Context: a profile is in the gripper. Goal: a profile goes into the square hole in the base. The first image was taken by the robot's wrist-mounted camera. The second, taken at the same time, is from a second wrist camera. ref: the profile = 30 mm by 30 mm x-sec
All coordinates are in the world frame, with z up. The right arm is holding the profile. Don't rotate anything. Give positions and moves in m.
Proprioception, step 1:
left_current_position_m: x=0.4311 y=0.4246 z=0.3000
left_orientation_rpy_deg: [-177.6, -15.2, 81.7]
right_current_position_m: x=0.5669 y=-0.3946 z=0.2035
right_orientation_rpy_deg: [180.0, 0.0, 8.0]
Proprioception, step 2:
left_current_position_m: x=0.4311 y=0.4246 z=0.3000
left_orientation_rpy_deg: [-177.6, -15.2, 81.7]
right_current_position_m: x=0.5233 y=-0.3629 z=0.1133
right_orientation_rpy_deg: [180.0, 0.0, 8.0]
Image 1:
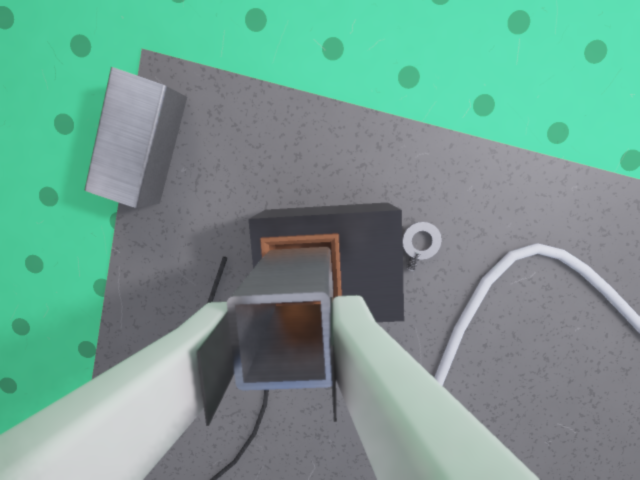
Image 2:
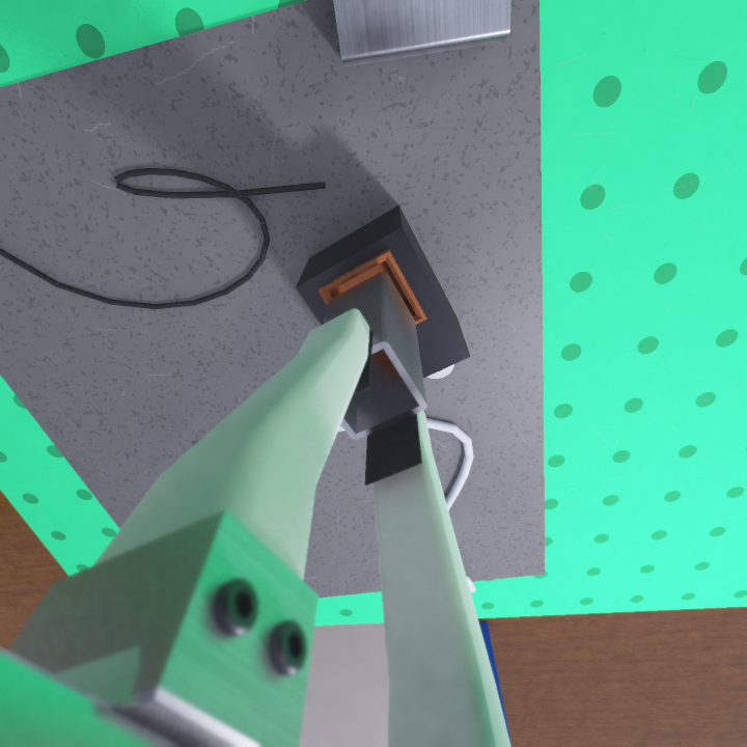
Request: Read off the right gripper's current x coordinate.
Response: 0.5233 m
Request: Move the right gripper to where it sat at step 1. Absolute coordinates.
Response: x=0.5669 y=-0.3946 z=0.2035
